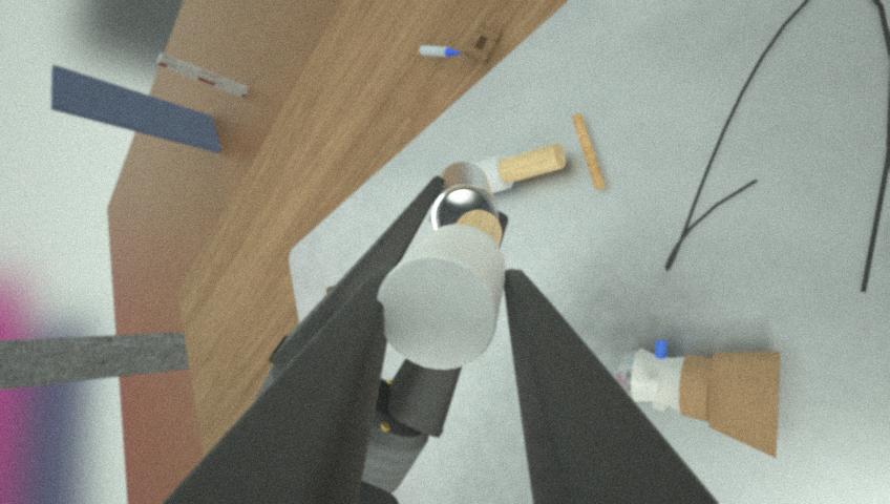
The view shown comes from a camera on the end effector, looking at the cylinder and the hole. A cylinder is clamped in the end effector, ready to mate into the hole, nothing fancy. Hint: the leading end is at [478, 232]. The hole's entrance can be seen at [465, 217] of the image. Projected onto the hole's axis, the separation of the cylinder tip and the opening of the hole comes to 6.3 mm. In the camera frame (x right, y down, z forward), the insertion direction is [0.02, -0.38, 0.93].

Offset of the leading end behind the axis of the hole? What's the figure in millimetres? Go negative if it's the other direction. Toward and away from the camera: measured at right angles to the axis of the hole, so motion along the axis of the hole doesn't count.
5.9
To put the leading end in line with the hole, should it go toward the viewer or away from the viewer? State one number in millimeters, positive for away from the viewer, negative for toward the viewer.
-5.9
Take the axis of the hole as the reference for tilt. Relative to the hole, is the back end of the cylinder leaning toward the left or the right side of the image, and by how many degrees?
Toward the left side, 9 degrees
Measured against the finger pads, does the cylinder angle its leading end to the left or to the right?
Right
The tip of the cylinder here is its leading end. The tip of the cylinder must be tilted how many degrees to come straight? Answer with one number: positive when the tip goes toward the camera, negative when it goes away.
+7°
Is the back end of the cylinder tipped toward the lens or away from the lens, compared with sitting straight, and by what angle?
Toward the lens, 7°
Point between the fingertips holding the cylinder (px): [450, 276]
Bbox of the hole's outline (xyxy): [438, 191, 492, 242]
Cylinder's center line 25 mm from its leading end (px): [470, 248]
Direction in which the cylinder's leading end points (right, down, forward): [0.20, -0.28, 0.94]
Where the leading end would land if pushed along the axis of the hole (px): [477, 228]
